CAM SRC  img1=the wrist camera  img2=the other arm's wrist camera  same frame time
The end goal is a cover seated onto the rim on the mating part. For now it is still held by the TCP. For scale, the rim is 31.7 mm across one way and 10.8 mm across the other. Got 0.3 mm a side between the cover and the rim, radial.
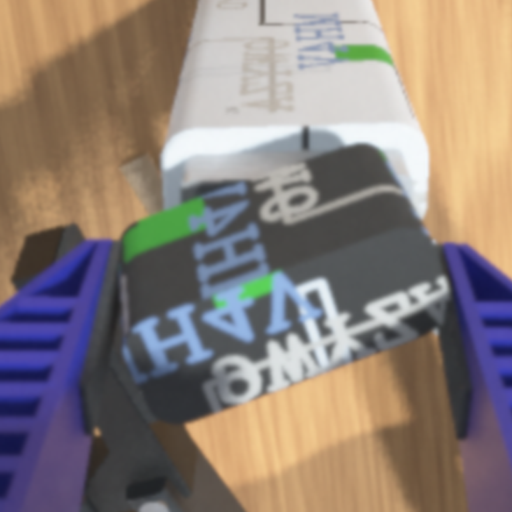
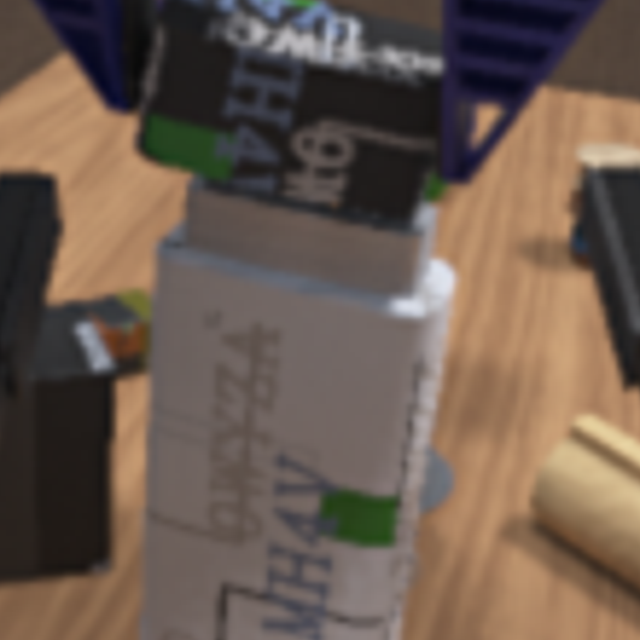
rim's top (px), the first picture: (297, 213)
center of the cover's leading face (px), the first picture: (262, 228)
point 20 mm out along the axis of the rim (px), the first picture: (302, 294)
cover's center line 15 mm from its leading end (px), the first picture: (284, 302)
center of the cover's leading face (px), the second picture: (280, 160)
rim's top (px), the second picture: (311, 197)
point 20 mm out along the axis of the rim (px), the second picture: (327, 51)
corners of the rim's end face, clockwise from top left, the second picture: (181, 186), (213, 158), (440, 207), (420, 239)
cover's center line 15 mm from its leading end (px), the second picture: (305, 60)
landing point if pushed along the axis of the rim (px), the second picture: (277, 189)
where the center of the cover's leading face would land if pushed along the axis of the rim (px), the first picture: (262, 213)
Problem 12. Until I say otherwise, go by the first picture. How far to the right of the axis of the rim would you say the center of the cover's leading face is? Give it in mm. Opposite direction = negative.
-4.7
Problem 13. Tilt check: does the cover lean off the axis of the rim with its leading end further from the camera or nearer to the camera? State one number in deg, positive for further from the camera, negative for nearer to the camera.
-7
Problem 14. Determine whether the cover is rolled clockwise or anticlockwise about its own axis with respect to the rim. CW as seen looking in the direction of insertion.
anticlockwise
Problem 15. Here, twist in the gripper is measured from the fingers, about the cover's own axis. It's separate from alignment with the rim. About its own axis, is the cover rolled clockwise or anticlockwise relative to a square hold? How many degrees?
anticlockwise, 17 degrees
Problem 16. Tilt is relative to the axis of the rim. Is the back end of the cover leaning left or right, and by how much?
Right, 10°
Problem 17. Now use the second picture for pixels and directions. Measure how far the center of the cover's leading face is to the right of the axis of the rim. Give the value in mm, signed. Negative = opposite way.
-4.5
